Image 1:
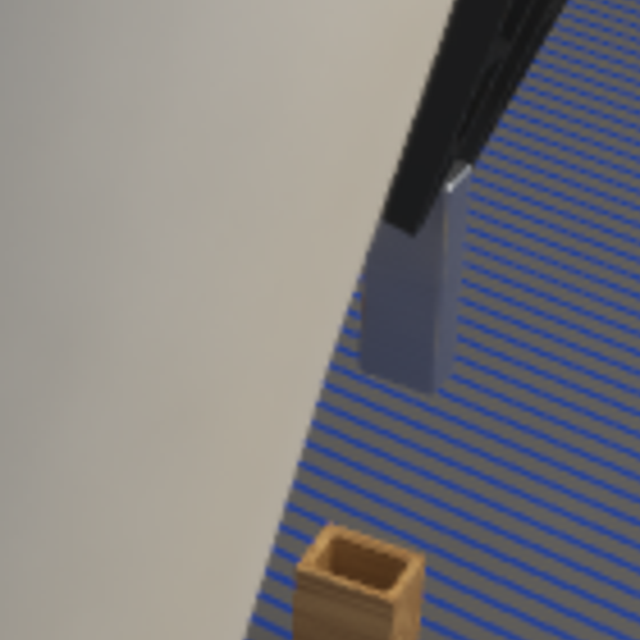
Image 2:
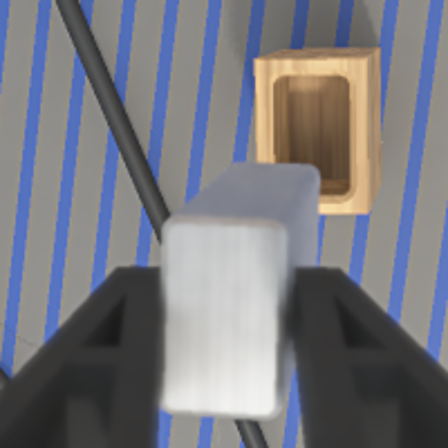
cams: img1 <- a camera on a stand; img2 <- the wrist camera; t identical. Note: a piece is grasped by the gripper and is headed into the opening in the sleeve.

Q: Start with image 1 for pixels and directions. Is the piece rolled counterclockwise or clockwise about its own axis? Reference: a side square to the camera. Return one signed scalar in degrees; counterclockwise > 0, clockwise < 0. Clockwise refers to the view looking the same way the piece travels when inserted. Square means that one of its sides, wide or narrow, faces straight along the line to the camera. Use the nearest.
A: -24

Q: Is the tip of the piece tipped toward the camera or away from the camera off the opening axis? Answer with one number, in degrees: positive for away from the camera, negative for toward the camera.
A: -2

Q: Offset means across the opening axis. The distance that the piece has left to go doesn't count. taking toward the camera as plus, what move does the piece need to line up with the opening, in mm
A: -2.7 mm

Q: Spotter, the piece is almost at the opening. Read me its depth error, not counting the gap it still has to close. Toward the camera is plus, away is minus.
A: +2.7 mm

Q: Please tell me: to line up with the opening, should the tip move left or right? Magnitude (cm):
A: left, 0.78 cm
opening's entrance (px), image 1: (360, 560)
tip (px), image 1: (405, 371)
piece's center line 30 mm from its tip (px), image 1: (413, 268)
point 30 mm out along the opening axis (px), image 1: (366, 470)
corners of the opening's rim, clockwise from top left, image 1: (333, 531), (409, 558), (388, 590), (311, 563)
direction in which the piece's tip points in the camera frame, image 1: [-0.02, 0.84, 0.55]
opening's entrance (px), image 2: (311, 136)
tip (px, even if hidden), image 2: (271, 237)
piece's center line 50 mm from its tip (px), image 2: (231, 303)
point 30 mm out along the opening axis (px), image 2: (293, 153)
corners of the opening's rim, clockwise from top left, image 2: (271, 75), (349, 74), (350, 197), (273, 197)
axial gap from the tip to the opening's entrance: 6.42 cm
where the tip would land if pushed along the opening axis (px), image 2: (313, 183)
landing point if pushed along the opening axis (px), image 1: (390, 570)

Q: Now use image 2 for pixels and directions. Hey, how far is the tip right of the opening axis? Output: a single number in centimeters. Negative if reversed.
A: 0.05
